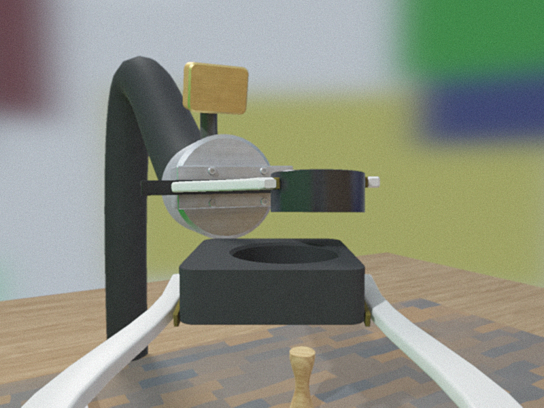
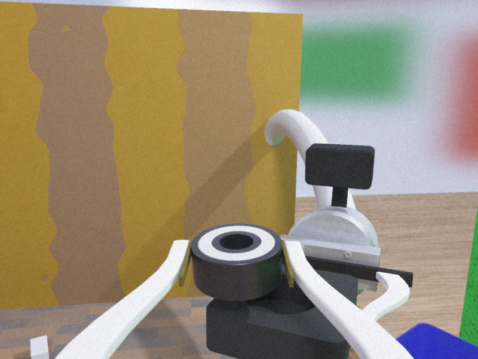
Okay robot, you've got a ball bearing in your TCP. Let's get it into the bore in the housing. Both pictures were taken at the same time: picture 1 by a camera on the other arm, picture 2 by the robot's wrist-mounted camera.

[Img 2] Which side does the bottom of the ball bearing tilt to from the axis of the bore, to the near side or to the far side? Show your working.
Bottom at (237, 274)
10 mm back along its center line: (236, 253)
If it were straight, that would be at (237, 252)
The difference has a component of 0.9 px to the near side
At about 0.95 px/mm, that's 0.9 / 0.95 = 0.9 mm
Its upper end leans asin(0.9 / 10) = 5° that way, so its bottom points to the far side
=> far side

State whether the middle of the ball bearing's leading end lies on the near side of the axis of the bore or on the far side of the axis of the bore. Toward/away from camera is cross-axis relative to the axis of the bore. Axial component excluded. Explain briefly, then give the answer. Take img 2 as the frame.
Img 2: bottom at (237, 274), bore at (277, 289)
Img 1: bottom at (317, 212), bore at (285, 251)
Let g be the gap along the axis, d the offset away from img 2's camera, and s the offset to the right in img 2
s ≈ -18.0 mm
In img 2 it looks 5.2 mm out along the axis: 0.88 g + 0.47 d + 0.03 s = 5.2
In img 1 it looks 15.8 mm out along the axis: 0.98 g - 0.18 d - 0.06 s = 15.8
Solving: g = 12.8 mm, d = -11.8 mm
=> near side

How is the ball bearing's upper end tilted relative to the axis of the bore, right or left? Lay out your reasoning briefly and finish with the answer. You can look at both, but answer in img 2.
Bottom at (237, 274)
10 mm back along its center line: (236, 253)
If it were straight, that would be at (237, 252)
The difference has a component of 0.8 px left
At about 2.37 px/mm, that's 0.8 / 2.37 = 0.3 mm
Its upper end leans asin(0.3 / 10) = 2° that way, so its bottom points right
=> left

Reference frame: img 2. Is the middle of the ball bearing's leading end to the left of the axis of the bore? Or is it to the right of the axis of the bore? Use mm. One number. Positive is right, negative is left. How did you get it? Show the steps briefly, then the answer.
Bottom at (237, 274), bore at (277, 289)
Gap along the axis ≈ 12.7 mm
Pushed straight in, it lands at (237, 301)
Its miss has a component of 40.1 px left
Scale that way ≈ 2.23 px/mm
Offset = 40.1 / 2.23 = 18.0 mm
=> -18.0
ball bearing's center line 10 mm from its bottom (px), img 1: (317, 187)
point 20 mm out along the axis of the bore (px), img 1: (285, 197)
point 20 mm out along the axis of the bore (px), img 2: (279, 249)
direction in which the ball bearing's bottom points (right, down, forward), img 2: [0.03, 0.95, 0.30]
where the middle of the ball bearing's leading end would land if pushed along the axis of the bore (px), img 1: (317, 243)

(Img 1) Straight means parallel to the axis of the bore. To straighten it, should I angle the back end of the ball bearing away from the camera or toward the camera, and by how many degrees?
Toward the camera, 6 degrees
